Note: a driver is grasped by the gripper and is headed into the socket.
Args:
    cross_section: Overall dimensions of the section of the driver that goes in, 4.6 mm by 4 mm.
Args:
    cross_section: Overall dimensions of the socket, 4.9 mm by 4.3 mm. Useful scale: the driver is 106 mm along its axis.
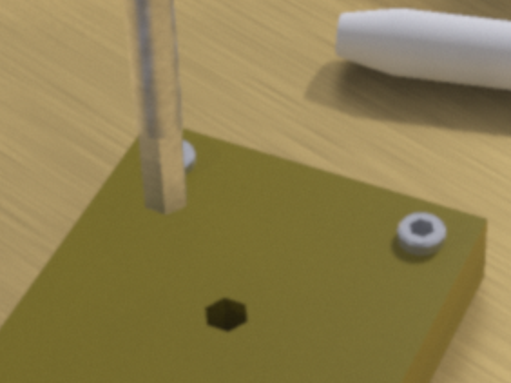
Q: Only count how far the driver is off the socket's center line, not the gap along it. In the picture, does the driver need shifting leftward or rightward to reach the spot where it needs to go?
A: It needs shifting rightward.
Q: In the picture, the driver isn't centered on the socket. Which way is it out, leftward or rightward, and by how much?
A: Leftward, 5.4 mm
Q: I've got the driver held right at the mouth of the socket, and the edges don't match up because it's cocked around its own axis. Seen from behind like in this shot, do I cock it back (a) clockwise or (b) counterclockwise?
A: b
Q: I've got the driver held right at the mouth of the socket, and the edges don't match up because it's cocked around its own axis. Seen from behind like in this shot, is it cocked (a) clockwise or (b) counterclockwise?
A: a
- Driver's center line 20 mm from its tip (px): (152, 41)
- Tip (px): (166, 200)
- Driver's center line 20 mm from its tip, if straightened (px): (156, 46)
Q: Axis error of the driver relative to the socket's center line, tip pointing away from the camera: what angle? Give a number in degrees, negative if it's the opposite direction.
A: -2
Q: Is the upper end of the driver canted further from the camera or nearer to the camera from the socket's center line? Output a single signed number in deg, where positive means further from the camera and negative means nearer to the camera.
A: 2
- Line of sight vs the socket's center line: 43 degrees
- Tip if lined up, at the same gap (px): (220, 187)
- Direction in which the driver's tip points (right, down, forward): [0.04, 0.80, 0.59]
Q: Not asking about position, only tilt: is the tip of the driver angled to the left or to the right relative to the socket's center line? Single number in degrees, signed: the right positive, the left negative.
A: 1
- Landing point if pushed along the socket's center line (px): (174, 327)
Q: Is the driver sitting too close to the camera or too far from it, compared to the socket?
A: Too close
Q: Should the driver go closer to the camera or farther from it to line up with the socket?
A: Farther
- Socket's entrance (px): (226, 314)
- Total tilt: 2 degrees
